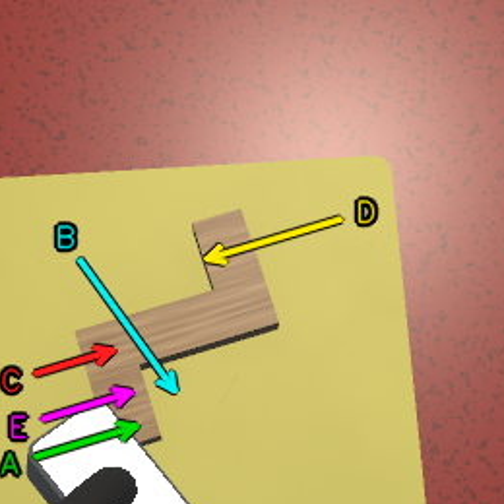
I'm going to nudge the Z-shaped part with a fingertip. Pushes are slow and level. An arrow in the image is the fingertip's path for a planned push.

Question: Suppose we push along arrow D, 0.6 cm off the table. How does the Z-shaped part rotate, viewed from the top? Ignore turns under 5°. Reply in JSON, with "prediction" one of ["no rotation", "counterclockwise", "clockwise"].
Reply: {"prediction": "counterclockwise"}
